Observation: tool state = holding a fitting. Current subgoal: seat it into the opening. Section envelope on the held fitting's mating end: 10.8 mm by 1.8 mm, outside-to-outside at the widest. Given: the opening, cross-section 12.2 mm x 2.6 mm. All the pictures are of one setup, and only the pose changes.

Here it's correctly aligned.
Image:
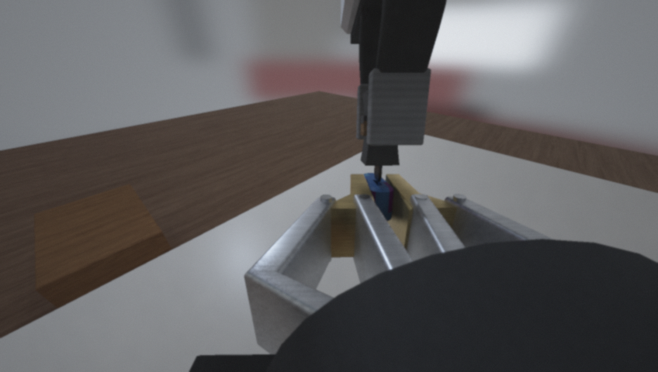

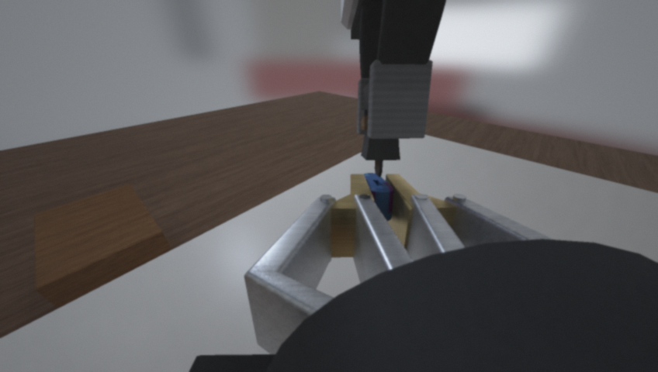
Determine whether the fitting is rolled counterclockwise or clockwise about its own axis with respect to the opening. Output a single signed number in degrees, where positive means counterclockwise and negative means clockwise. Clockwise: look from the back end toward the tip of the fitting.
0
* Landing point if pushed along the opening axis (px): [377, 182]
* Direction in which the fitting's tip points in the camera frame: [0.00, 0.96, 0.27]

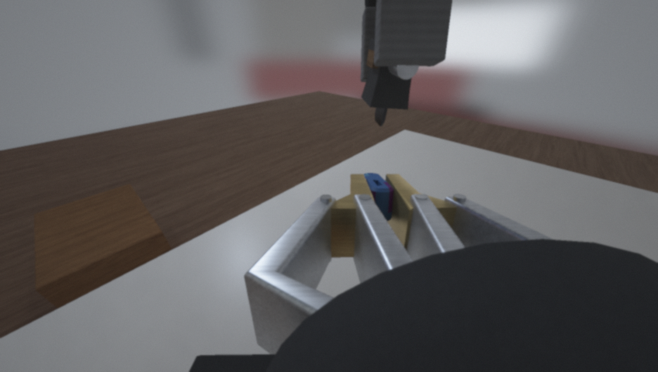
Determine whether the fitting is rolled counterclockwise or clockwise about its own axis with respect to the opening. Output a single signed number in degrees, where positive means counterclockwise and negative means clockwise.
6
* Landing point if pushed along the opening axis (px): [375, 185]
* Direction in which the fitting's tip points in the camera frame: [-0.09, 0.82, 0.56]

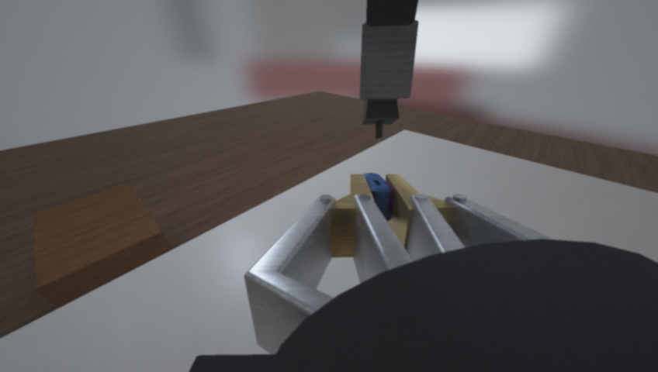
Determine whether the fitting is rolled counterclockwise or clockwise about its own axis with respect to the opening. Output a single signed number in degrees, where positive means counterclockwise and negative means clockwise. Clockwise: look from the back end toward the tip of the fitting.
-2
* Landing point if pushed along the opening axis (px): [376, 179]
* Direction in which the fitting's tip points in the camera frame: [0.01, 1.00, 0.09]

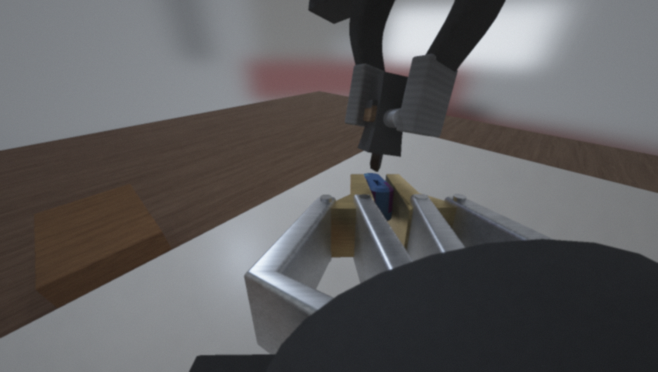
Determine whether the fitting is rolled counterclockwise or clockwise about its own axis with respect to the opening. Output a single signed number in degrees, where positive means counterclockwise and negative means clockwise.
10
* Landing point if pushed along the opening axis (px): [373, 183]
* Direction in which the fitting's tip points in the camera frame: [-0.15, 0.95, 0.26]

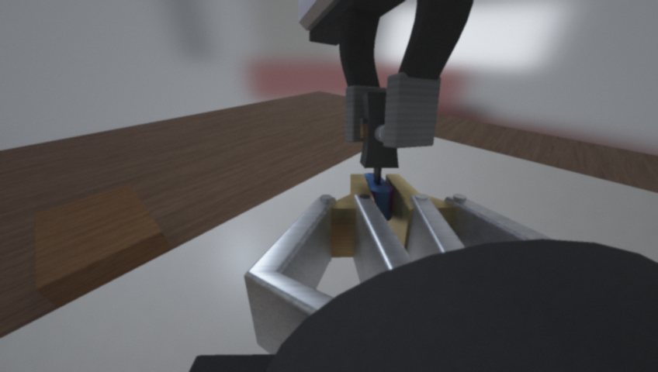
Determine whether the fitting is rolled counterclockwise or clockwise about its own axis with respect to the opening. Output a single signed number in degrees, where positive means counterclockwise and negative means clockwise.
0
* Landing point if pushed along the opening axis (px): [377, 182]
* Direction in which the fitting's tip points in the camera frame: [0.01, 0.96, 0.27]

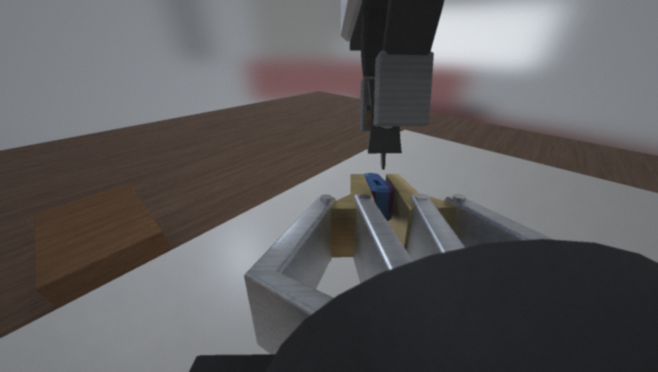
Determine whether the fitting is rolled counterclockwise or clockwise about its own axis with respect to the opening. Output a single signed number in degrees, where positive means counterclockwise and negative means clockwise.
-9
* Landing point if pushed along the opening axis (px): [382, 180]
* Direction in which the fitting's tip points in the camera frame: [0.04, 0.96, 0.29]

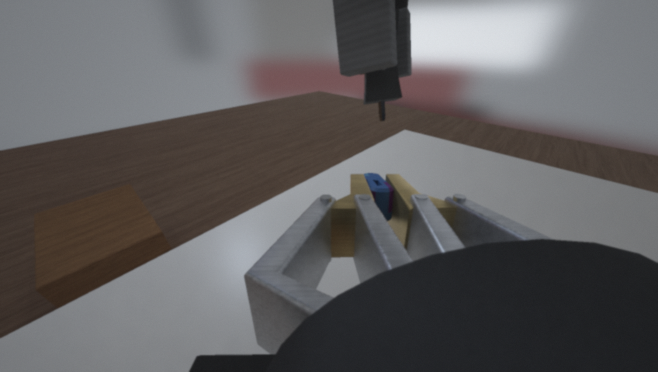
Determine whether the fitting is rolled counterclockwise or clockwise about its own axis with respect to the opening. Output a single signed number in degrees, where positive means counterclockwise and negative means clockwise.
-6
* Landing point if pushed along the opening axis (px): [379, 181]
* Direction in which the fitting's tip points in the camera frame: [0.12, 0.95, 0.27]
